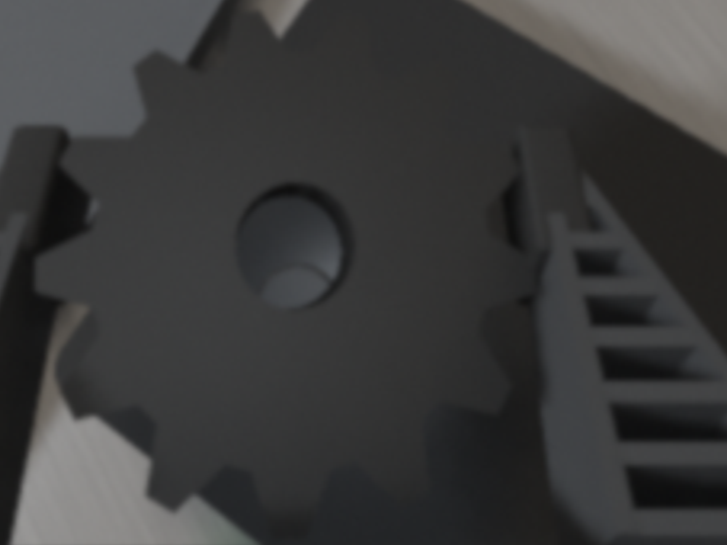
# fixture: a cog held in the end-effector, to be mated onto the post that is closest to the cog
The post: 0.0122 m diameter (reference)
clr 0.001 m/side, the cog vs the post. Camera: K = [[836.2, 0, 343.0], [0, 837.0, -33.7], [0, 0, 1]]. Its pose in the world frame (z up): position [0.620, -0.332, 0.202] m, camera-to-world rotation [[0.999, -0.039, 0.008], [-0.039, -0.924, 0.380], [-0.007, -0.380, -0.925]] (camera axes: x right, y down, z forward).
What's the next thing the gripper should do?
Tilt the cog's rear end 8 degrees left, pivoting on its leading end. Shift the cog 1 mm right and 7 mm down in the image. Then guide it straight on.
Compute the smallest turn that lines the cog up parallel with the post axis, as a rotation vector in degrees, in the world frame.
[-1, -8, 0]
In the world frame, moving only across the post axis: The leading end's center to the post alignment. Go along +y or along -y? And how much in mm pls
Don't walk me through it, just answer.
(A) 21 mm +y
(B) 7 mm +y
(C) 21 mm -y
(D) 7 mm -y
D
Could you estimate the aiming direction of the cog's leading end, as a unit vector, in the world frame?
[-0.13, 0.01, -0.99]
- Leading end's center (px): (287, 251)
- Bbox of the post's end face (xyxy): [257, 268, 336, 352]
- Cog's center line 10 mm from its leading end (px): (293, 246)
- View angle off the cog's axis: 5 degrees
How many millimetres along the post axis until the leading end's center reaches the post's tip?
Hard to tell from nearly end-on: probably 0 to 8 mm. A side view would settle it.
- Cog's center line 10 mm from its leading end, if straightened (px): (282, 245)
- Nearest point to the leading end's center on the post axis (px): (295, 309)
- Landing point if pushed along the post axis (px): (289, 253)
